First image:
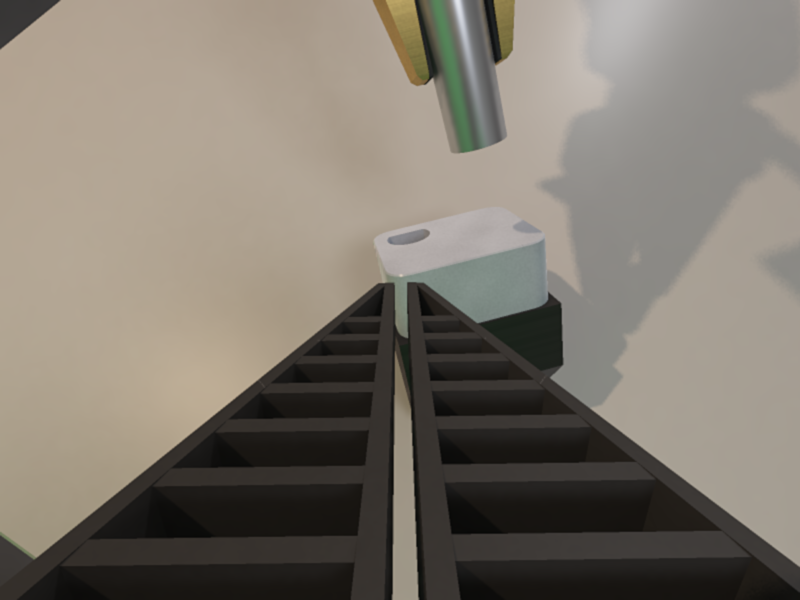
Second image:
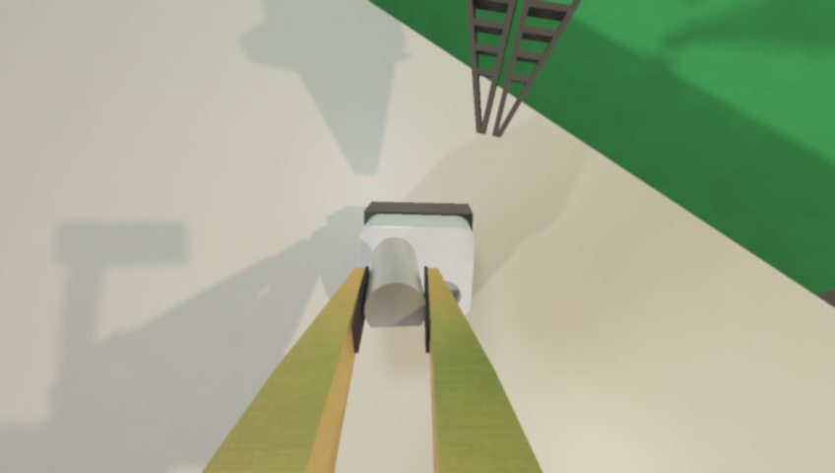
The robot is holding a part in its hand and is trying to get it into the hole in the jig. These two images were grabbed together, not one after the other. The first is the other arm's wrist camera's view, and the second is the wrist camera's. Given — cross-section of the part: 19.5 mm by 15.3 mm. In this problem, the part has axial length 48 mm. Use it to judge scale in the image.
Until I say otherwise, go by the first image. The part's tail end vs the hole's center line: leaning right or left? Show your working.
Leading end at (478, 143)
30 mm back along its center line: (458, 46)
If it were straight, that would be at (467, 43)
The difference has a component of 10.0 px left
At about 3.3 px/mm, that's 10.0 / 3.3 = 3.0 mm
Its tail end leans asin(3.0 / 30) = 6° that way, so its leading end points right
Answer: left

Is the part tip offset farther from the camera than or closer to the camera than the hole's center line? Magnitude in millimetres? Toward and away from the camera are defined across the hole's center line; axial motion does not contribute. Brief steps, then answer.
The first image: leading end at (478, 143), hole at (408, 236)
The second image: leading end at (394, 258), hole at (443, 296)
Let g be the gap along the axis, d the offset away from the first image's camera, and s the offset to the right in the first image
s ≈ 32.2 mm
In the first image it looks 26.2 mm out along the axis: 0.95 g + 0.32 d - 0.03 s = 26.2
In the second image it looks -18.1 mm out along the axis: 0.45 g + 0.85 d - 0.28 s = -18.1
Solving: g = 39.2 mm, d = -31.4 mm
Answer: 31.4 mm closer

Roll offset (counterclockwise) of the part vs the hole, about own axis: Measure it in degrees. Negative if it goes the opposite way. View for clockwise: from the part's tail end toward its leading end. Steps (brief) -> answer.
Across its leading end, its midline runs from (451, 152) to (504, 133)
Matched to the hole, that would run from (451, 152) to (505, 133)
So it's rolled about 1° counterclockwise
Answer: 1
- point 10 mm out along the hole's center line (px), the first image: (404, 215)
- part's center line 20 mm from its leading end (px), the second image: (394, 275)
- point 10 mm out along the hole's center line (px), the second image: (444, 304)
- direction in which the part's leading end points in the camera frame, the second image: [-0.07, -0.29, 0.96]
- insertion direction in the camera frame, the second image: [0.04, -0.29, 0.96]
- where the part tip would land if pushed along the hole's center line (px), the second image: (401, 232)
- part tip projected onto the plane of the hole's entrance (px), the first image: (489, 249)

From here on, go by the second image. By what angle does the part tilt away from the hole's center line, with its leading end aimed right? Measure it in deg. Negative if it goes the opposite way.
-6
